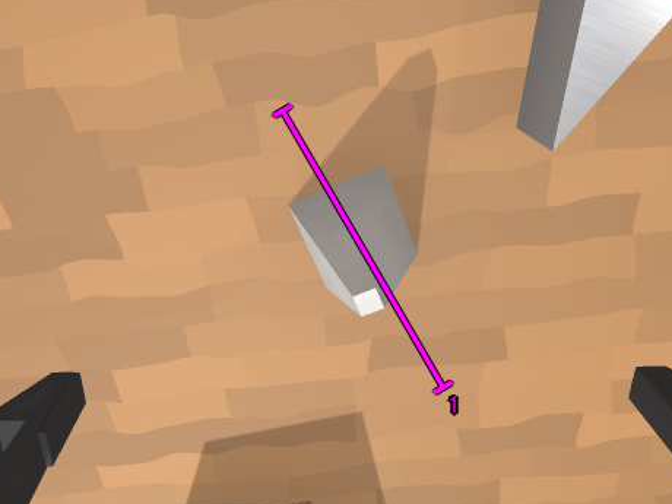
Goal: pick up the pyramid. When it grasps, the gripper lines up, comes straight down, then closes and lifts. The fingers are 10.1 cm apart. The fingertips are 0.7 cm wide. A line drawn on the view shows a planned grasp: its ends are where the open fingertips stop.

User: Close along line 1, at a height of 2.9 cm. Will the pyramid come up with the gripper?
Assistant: Yes
